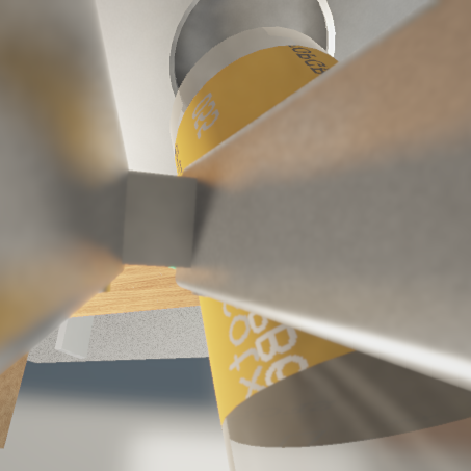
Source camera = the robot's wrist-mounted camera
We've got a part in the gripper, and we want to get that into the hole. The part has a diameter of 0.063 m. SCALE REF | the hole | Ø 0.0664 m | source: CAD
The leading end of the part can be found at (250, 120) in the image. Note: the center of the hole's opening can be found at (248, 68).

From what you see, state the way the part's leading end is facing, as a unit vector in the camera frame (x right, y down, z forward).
[-0.09, -0.75, 0.66]
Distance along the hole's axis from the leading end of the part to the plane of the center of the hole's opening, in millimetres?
34 mm
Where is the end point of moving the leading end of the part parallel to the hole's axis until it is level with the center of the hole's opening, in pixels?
(244, 82)
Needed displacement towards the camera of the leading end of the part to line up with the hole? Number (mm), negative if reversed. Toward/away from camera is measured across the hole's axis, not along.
+5
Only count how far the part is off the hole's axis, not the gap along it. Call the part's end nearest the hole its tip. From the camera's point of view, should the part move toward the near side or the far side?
Toward the near side.
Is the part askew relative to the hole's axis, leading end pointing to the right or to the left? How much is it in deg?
9° left
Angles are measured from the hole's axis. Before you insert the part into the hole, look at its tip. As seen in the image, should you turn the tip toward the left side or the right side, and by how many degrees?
The right side, 9 degrees
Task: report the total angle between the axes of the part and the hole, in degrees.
9
